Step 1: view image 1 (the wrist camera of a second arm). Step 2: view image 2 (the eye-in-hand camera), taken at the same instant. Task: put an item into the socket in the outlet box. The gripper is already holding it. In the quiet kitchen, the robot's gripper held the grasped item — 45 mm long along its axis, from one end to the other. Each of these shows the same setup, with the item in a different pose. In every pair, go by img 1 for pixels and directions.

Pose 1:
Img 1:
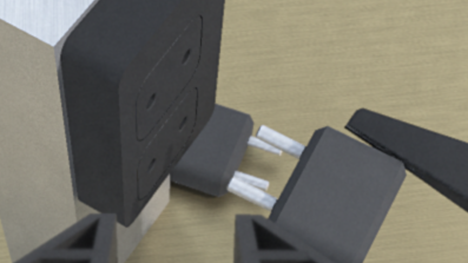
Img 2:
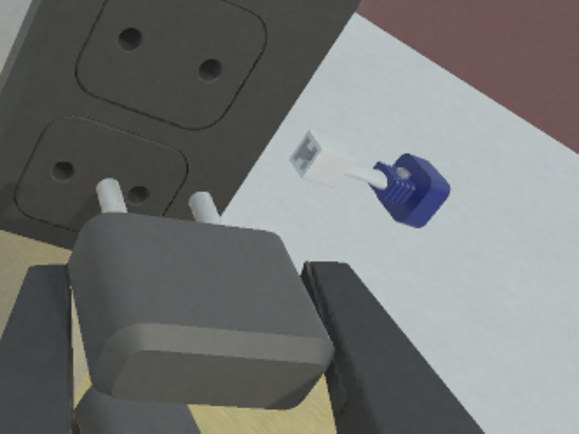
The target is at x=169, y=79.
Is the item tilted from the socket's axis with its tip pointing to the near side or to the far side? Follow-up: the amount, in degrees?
6° to the near side

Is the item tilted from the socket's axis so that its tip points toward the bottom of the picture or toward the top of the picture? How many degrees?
1° down

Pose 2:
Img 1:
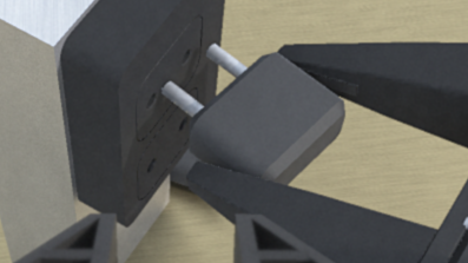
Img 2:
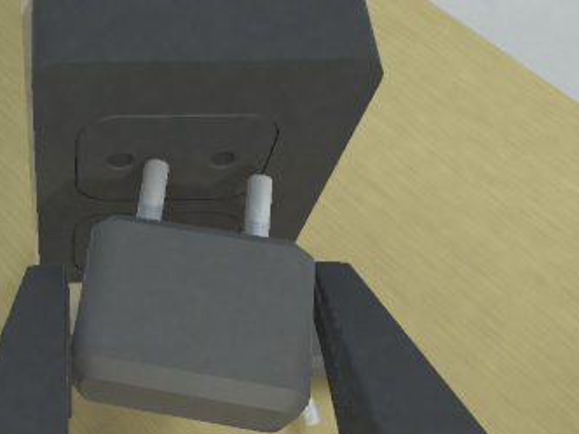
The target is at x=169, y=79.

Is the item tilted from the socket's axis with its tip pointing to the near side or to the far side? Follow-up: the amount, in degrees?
6° to the far side

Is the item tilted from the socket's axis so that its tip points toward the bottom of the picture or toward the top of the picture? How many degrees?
9° up

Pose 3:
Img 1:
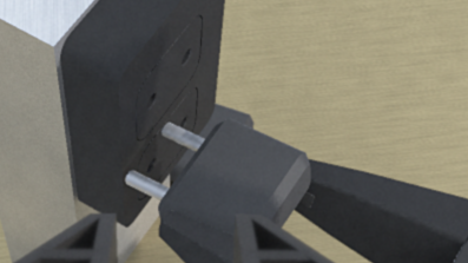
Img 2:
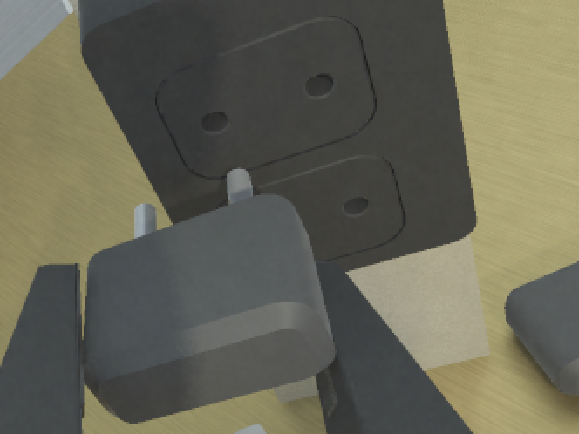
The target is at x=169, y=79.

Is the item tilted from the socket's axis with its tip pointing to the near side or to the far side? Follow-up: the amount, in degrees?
7° to the far side

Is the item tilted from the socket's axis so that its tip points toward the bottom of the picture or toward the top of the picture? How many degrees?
3° down

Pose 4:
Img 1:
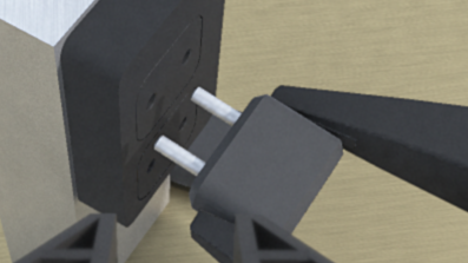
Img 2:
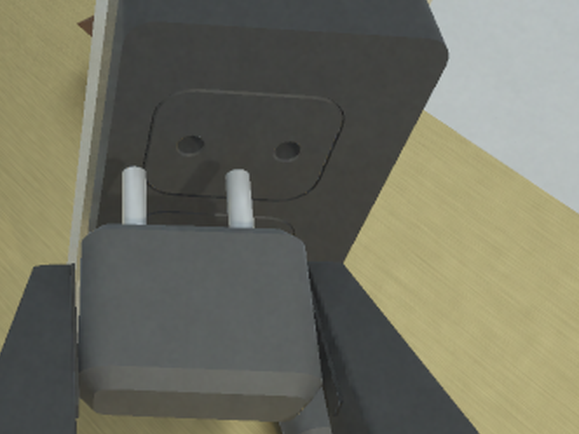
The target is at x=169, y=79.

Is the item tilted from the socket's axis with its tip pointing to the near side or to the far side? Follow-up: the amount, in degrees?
7° to the near side

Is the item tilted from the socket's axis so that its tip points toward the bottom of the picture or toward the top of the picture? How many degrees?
5° up

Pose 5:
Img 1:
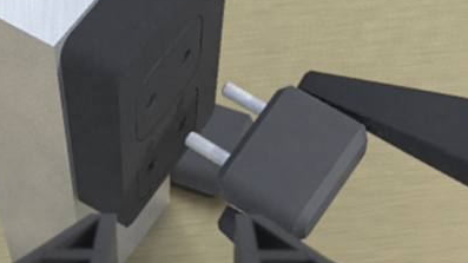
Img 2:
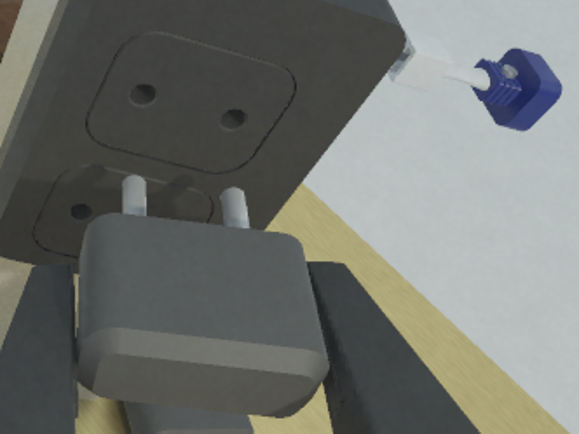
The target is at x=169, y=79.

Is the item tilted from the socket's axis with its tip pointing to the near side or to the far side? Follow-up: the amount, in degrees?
3° to the far side

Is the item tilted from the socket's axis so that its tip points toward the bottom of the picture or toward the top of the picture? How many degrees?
3° up
